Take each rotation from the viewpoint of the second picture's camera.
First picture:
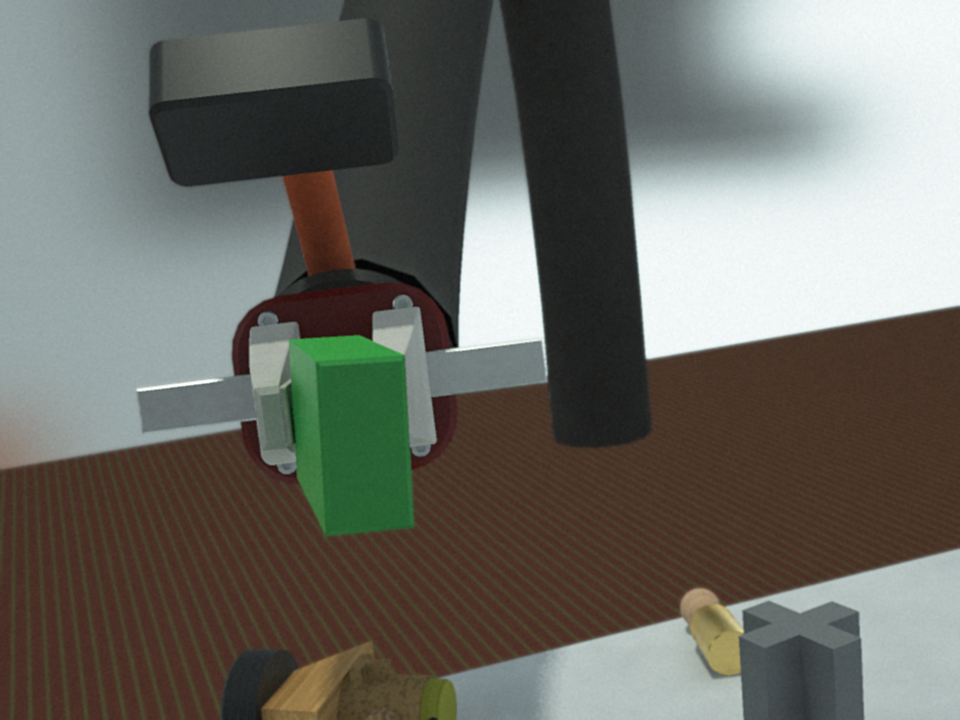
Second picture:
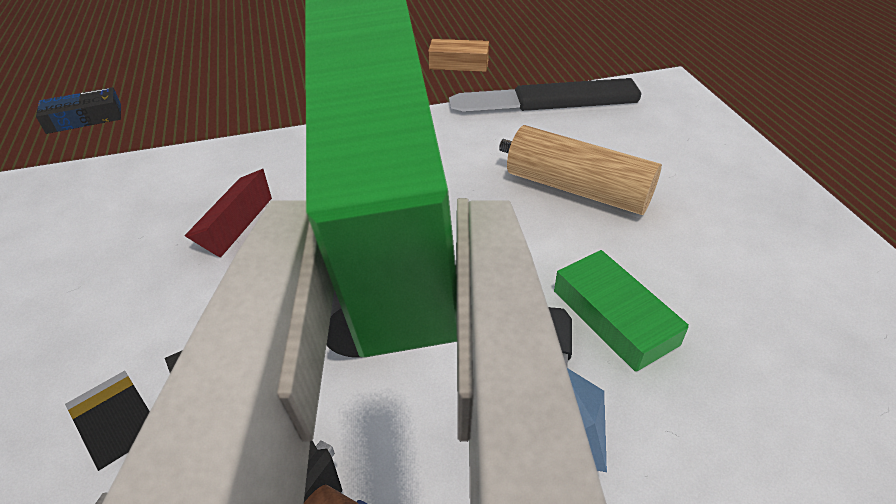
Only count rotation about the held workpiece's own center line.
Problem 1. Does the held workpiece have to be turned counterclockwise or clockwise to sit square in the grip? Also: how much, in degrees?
4° clockwise
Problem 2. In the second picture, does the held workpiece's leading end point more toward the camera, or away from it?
Away
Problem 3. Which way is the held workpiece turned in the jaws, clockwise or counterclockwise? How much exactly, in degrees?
4° counterclockwise
